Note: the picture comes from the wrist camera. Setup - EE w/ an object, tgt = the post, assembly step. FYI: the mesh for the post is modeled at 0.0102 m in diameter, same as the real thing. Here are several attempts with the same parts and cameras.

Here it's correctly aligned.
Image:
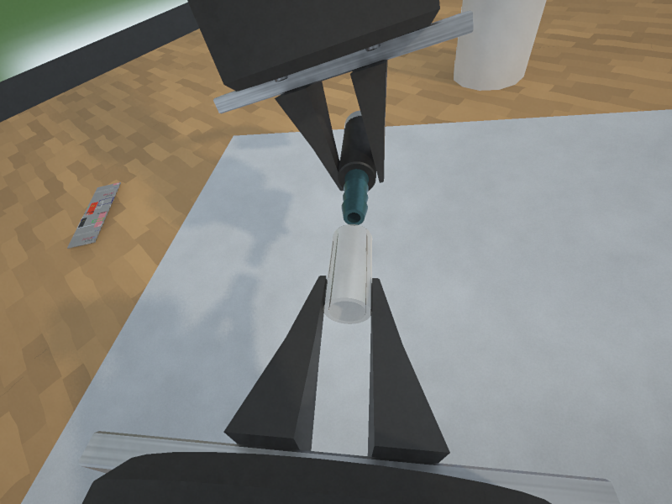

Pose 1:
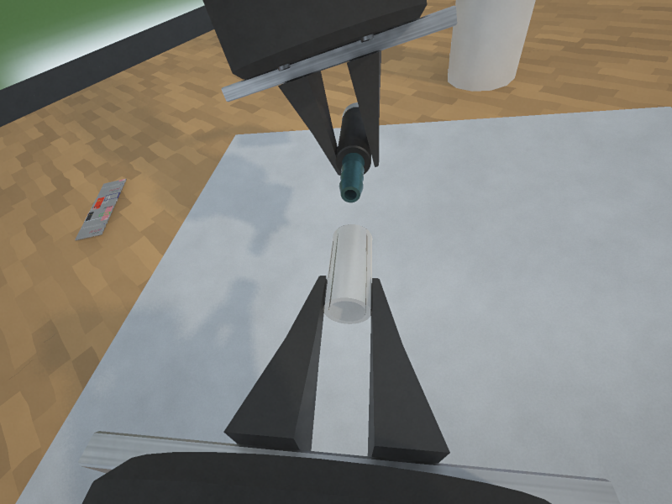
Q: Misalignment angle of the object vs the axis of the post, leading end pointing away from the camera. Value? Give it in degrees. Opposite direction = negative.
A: -1
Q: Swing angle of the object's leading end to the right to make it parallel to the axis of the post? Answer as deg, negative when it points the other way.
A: 0
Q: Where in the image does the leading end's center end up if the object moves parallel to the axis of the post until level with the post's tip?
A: [355, 195]

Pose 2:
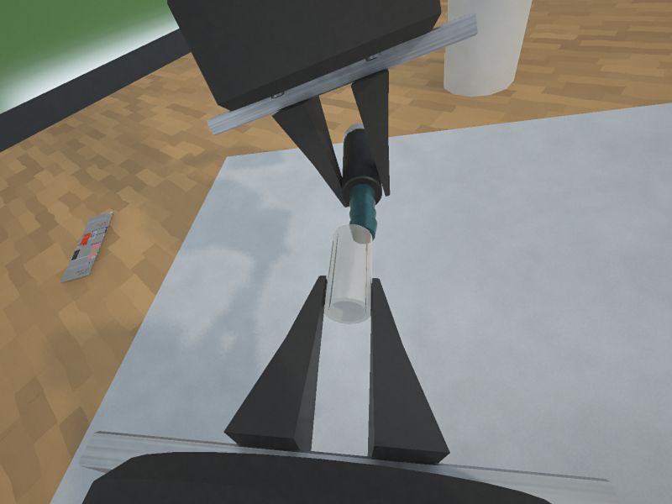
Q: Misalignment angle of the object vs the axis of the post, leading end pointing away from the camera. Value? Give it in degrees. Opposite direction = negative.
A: -2
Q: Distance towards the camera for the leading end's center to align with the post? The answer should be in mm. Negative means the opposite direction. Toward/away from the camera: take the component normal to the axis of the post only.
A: 0.5
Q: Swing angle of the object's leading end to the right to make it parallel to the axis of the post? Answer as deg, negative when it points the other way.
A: -3
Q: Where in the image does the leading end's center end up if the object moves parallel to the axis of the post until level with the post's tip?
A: [352, 237]

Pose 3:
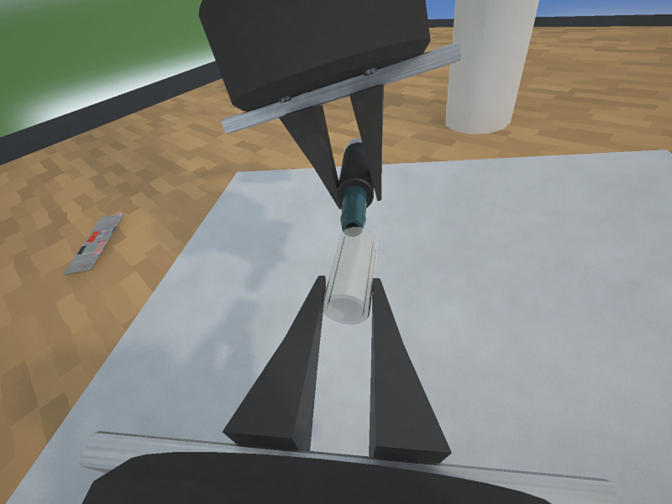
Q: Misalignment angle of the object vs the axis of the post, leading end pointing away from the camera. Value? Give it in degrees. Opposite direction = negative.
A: -4
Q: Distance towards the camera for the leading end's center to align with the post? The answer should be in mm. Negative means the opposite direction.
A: -1.0
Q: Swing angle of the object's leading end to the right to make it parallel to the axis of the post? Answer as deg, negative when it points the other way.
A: -5
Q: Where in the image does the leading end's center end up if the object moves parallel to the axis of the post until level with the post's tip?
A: [359, 226]

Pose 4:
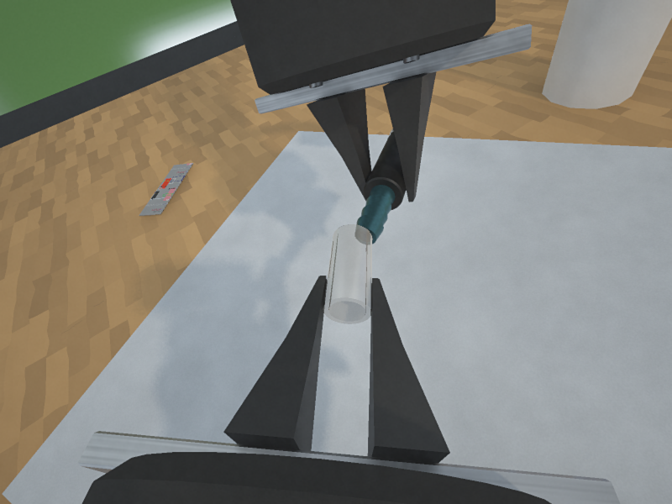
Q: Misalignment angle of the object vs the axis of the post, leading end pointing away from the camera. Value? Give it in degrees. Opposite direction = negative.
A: 4
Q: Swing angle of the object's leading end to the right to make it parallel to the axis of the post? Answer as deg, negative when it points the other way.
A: 14
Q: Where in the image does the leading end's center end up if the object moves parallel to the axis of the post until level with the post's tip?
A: [354, 232]
